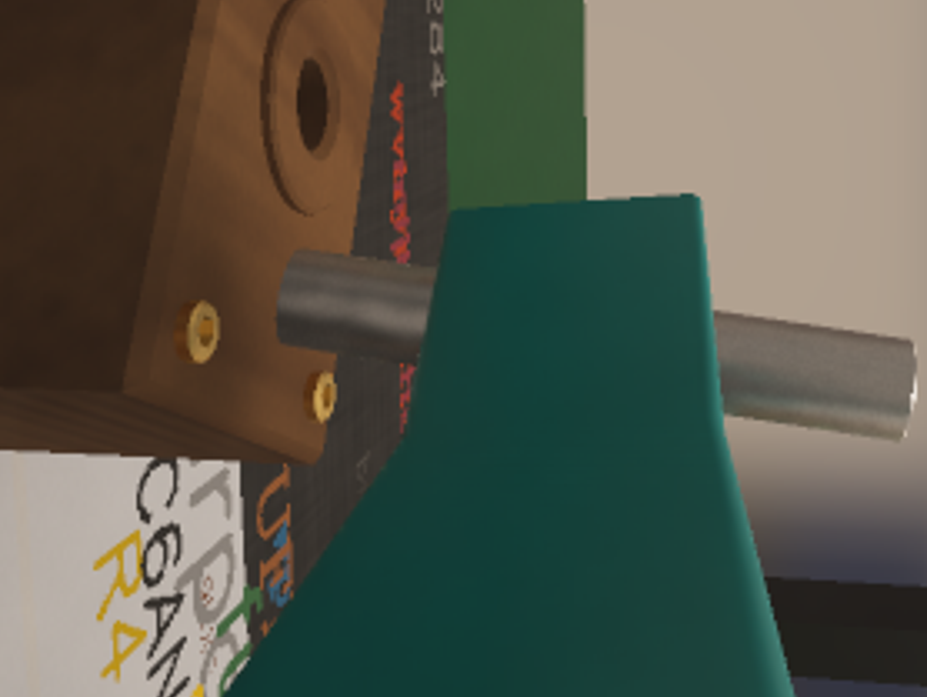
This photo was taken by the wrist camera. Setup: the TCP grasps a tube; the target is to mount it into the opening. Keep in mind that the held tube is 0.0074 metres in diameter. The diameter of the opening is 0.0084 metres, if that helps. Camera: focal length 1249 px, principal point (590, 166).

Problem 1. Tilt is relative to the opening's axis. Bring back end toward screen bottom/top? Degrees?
Toward screen top, 7.6°
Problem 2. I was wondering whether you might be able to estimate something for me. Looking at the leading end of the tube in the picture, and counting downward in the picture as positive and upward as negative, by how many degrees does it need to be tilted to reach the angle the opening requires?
+7.6°
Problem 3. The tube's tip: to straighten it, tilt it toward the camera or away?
Away, by 5.1°.
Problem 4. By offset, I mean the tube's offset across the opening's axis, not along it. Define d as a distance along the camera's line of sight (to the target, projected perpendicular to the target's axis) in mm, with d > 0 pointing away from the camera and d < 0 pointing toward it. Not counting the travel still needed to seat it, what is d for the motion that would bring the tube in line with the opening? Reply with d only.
16.9
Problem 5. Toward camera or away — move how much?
16.9 mm away from the camera.
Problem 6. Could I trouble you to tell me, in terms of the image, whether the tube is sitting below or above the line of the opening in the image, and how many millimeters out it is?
Below, 15.7 mm
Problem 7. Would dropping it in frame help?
No
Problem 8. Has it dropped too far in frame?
Yes
